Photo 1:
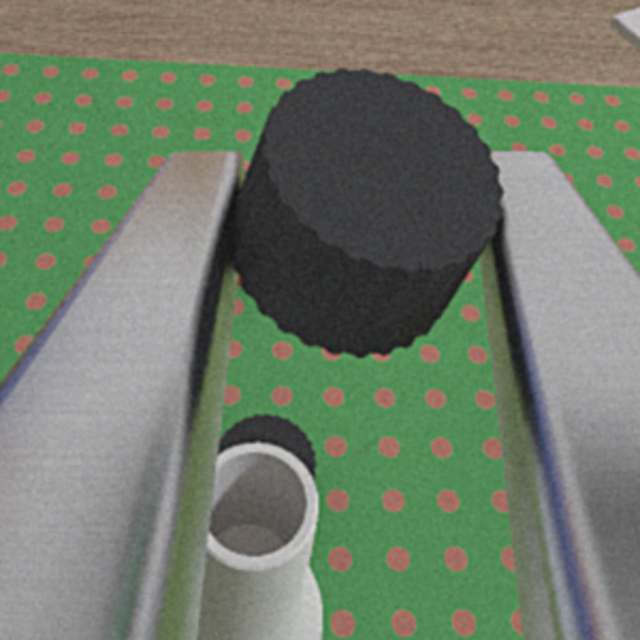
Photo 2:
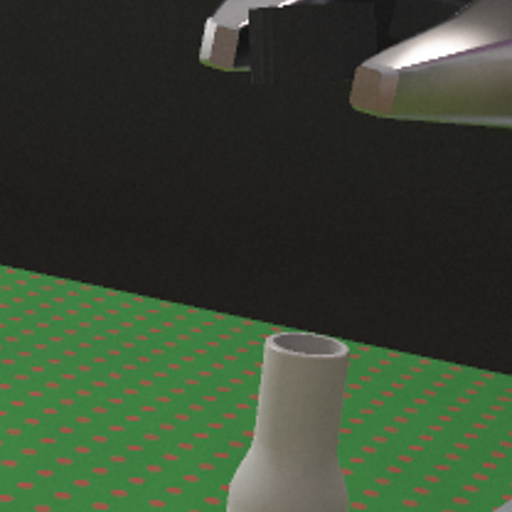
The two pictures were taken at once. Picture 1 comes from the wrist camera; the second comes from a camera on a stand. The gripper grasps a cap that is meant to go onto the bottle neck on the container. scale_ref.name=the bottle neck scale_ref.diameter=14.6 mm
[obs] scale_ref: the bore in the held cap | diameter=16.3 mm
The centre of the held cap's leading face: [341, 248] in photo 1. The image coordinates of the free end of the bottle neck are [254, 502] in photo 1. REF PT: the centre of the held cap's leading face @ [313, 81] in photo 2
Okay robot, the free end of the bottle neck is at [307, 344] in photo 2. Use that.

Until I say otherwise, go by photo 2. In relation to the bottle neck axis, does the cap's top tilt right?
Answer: no

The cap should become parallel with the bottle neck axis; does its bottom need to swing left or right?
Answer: left

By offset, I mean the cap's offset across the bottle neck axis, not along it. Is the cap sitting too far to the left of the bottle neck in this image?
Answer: Yes

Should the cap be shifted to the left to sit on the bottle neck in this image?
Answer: No

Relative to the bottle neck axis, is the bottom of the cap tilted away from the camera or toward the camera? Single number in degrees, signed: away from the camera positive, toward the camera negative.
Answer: -7

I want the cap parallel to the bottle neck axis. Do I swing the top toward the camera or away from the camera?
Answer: toward

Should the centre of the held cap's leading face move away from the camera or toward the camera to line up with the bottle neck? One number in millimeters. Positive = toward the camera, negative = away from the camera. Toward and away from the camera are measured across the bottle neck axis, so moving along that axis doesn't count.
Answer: +2.4

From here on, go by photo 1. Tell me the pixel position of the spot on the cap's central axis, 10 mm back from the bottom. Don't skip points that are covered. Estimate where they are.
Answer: [376, 179]

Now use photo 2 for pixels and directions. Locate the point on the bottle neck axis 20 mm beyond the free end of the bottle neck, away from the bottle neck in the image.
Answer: [321, 232]

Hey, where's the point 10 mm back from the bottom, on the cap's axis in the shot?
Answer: [311, 21]

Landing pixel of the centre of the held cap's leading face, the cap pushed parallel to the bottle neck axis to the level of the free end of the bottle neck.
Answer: [282, 337]

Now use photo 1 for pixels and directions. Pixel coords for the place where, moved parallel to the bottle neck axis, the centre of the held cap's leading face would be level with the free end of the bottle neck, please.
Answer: [298, 510]
